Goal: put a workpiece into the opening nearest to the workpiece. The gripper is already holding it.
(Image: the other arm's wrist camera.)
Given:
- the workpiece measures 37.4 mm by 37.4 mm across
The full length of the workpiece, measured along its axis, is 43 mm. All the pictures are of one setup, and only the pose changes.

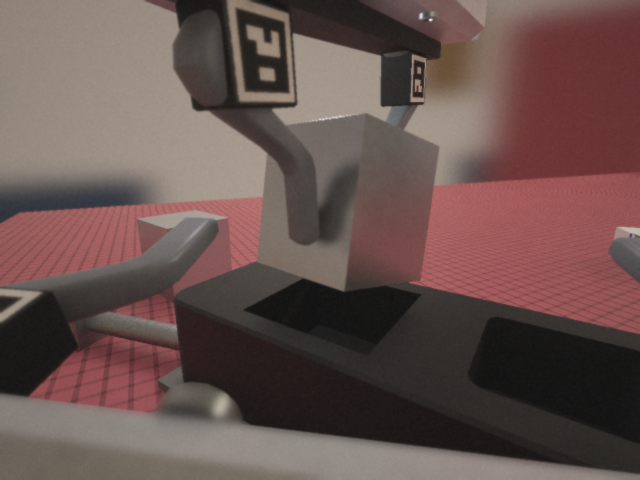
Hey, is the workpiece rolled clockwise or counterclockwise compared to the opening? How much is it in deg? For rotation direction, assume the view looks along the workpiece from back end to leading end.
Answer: Clockwise, 12°
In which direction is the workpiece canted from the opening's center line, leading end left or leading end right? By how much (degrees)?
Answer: Left, 6°
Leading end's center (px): [338, 271]
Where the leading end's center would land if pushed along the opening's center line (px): [338, 298]
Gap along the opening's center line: 0.94 cm

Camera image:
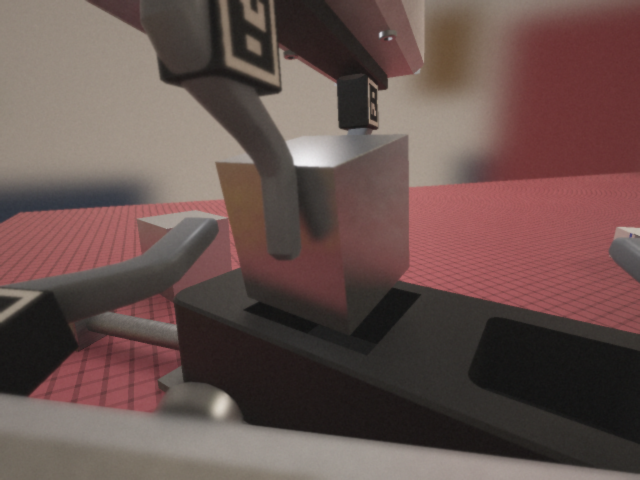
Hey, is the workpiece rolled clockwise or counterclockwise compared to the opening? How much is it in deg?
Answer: Clockwise, 3°
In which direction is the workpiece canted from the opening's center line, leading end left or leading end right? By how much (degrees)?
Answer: Right, 6°
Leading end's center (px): [330, 282]
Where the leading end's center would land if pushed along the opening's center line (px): [330, 299]
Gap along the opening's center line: 0.61 cm

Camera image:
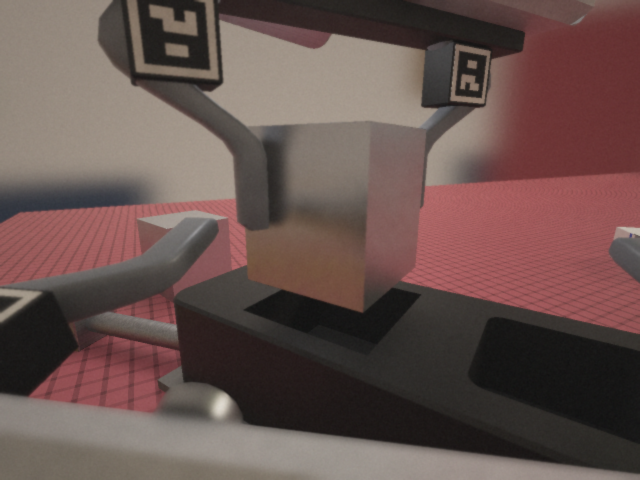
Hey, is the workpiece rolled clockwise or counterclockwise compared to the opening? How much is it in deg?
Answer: 0°
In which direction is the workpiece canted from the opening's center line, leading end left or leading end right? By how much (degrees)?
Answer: 0°
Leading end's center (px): [335, 273]
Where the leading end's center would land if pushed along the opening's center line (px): [335, 304]
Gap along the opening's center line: 1.04 cm

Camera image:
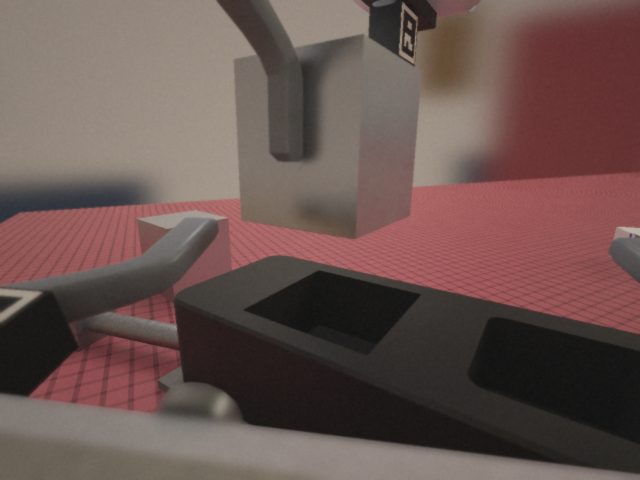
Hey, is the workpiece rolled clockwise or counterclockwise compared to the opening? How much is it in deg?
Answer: 0°
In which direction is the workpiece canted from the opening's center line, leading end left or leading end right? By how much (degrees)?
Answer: Left, 1°
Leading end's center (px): [329, 218]
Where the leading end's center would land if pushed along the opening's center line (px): [328, 299]
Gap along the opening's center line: 2.69 cm

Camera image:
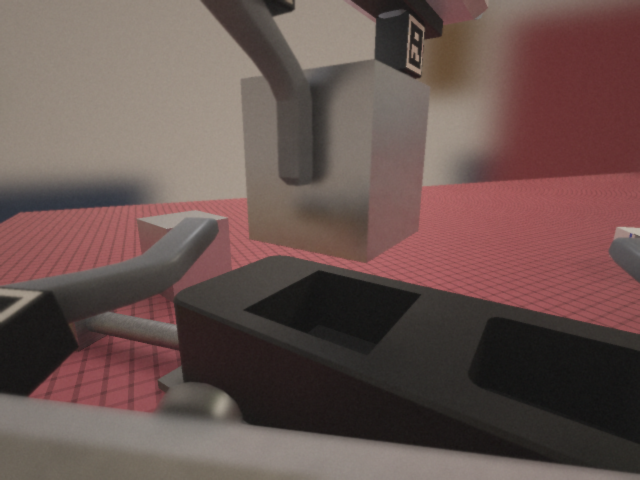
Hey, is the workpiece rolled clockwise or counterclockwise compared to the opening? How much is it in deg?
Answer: 0°
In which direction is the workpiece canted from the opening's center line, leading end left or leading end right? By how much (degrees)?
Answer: 0°
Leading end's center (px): [337, 235]
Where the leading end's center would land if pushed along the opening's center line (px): [336, 301]
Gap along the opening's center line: 2.21 cm

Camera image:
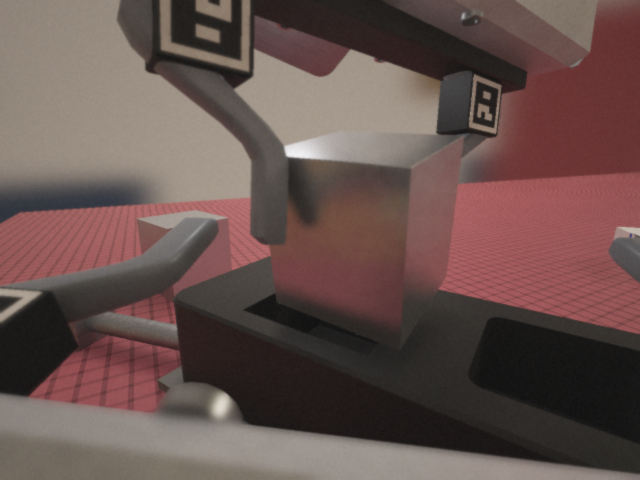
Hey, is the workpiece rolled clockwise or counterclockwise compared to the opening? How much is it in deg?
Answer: Clockwise, 1°
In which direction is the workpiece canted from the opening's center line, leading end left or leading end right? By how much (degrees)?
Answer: Right, 2°
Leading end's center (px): [364, 289]
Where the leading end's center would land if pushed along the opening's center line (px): [363, 309]
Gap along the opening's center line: 0.68 cm

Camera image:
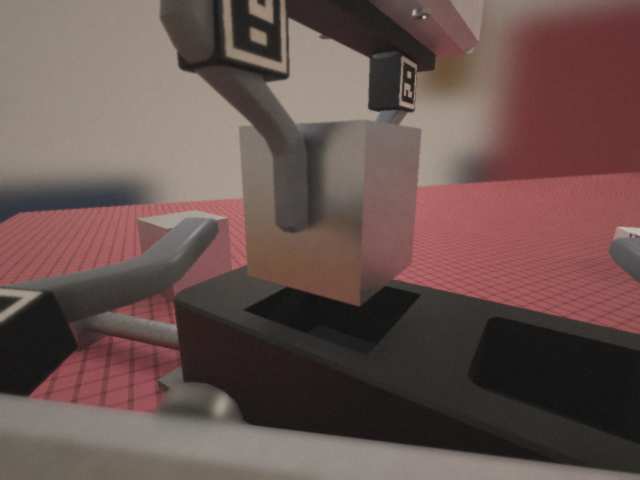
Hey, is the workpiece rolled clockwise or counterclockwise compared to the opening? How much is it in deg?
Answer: 0°
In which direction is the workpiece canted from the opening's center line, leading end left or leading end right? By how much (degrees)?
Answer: 0°
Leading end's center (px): [333, 269]
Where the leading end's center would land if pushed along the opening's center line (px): [333, 300]
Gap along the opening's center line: 1.07 cm

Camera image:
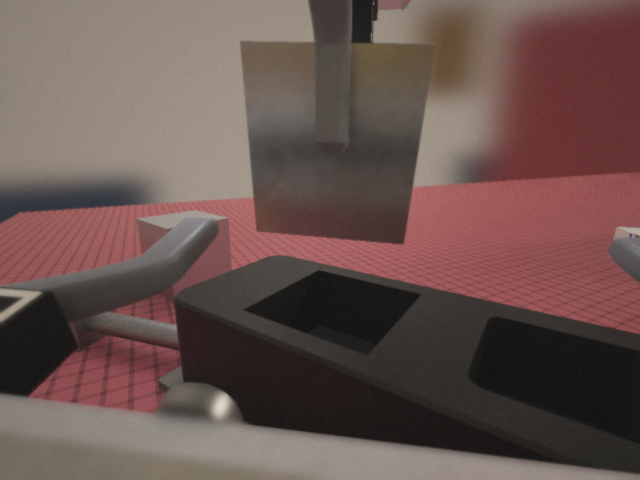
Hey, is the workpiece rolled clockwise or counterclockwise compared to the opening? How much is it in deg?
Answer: Counterclockwise, 25°
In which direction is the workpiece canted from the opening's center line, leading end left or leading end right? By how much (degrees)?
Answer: Left, 1°
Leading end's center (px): [336, 208]
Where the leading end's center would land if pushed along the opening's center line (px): [335, 300]
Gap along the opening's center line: 3.02 cm
